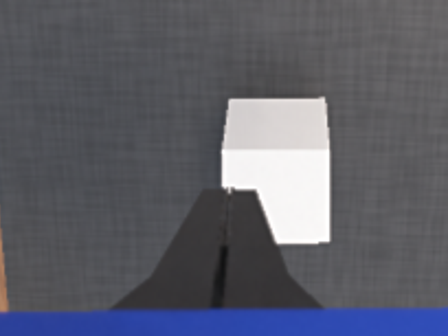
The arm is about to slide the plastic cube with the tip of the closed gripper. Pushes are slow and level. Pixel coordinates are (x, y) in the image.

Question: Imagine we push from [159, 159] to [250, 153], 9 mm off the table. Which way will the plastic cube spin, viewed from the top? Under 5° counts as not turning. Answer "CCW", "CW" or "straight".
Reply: straight

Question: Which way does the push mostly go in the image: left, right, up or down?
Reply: right
